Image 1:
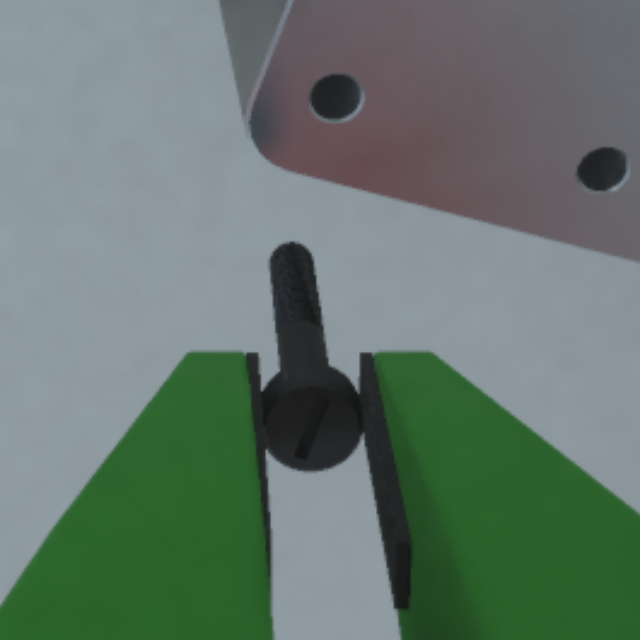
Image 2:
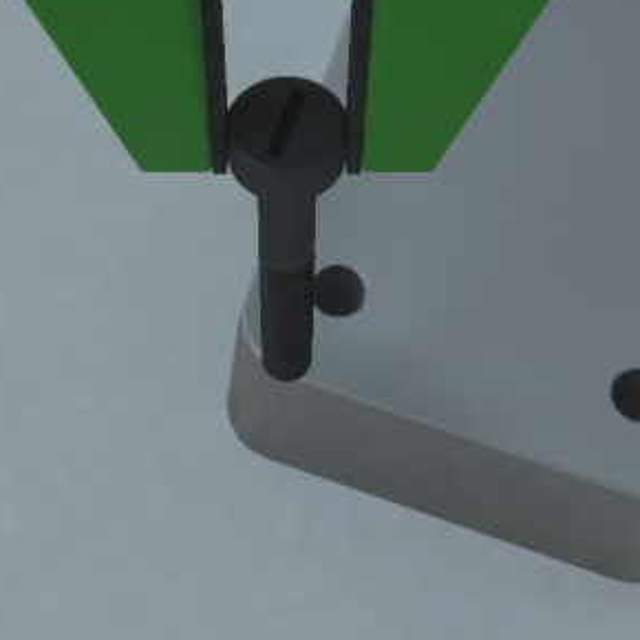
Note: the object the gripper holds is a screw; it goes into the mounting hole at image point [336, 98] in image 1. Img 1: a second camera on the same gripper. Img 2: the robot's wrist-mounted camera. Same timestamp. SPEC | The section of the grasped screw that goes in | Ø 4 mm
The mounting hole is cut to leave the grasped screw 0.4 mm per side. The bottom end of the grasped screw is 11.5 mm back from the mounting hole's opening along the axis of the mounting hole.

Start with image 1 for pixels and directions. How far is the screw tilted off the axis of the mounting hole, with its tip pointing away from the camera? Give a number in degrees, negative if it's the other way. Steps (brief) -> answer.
If it were straight, the screw would be seen about 33° from end-on
It's seen about 23° from end-on
Its tail end leans 33 - 23 = 10° towards the camera, so its tip points away from the camera
Answer: 10
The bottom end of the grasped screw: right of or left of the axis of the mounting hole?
Left
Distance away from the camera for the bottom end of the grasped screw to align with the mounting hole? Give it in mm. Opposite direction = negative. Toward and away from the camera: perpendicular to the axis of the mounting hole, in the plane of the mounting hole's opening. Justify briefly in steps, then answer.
Image 1: tip at x=291, y=261, mounting hole at x=336, y=98
Image 2: tip at x=286, y=360, mounting hole at x=338, y=289
Let g be the gap along the axis, d the offset away from image 1's camera, and s the offset to the right in image 1
s ≈ -7.8 mm
In image 1 it looks 12.7 mm out along the axis: 0.48 g + 0.88 d + 0.04 s = 12.7
In image 2 it looks -6.5 mm out along the axis: 0.36 g - 0.8 d + 0.48 s = -6.5
Solving: g = 11.4 mm, d = 8.6 mm
Answer: -8.6
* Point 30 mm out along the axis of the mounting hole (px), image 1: x=391, y=275
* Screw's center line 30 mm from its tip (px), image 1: x=310, y=418
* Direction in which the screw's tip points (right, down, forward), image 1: [0.00, -0.31, 0.95]
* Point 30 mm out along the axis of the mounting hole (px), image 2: x=384, y=140
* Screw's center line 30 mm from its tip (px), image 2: x=286, y=136
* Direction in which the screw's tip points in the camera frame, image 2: [0.00, 0.44, 0.90]
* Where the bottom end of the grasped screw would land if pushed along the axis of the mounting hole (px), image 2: x=276, y=401
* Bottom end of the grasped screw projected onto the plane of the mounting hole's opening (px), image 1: x=276, y=196
